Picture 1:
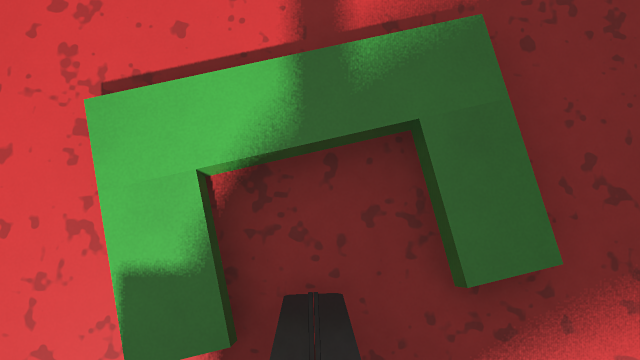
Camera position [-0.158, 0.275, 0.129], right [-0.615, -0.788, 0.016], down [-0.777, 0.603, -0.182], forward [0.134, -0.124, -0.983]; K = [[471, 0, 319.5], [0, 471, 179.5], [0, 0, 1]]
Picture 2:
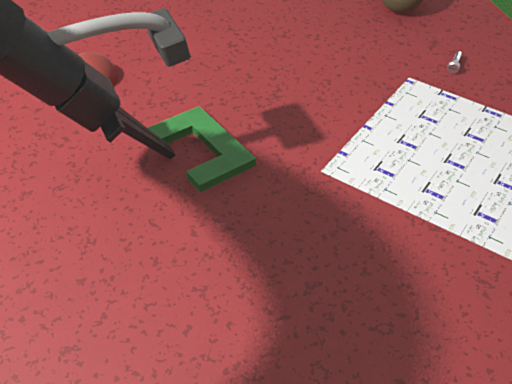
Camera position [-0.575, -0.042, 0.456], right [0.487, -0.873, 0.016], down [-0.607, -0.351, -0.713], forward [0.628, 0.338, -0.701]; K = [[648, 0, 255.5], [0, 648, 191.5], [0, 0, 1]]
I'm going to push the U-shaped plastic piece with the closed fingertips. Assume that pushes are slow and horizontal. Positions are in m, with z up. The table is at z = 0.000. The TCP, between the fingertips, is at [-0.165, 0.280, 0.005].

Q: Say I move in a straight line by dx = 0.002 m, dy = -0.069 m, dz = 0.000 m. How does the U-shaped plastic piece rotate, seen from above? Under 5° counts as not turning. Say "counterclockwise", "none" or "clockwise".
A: counterclockwise

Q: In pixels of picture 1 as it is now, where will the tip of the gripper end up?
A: [510, 136]
